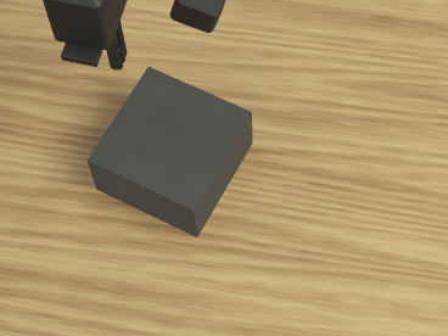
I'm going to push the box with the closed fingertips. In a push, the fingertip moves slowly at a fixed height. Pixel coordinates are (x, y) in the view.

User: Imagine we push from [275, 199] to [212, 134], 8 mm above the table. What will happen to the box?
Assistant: It slides, and turns counterclockwise by about 25° (seen from above).
